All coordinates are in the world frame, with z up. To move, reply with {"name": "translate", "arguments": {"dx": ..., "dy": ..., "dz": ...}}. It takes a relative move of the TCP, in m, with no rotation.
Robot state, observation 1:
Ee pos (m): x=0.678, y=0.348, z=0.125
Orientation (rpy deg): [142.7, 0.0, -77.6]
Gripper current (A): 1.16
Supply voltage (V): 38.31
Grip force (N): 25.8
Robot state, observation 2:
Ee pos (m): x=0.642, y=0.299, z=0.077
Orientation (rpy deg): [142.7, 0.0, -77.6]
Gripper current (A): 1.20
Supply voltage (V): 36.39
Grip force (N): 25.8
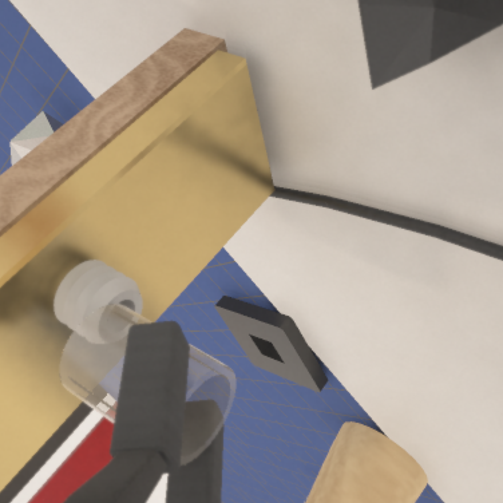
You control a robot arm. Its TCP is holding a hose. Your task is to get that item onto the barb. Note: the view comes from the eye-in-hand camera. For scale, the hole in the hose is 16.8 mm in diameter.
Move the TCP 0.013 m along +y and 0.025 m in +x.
{"name": "translate", "arguments": {"dx": 0.025, "dy": 0.013, "dz": 0.000}}
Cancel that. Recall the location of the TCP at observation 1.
x=0.678, y=0.348, z=0.125
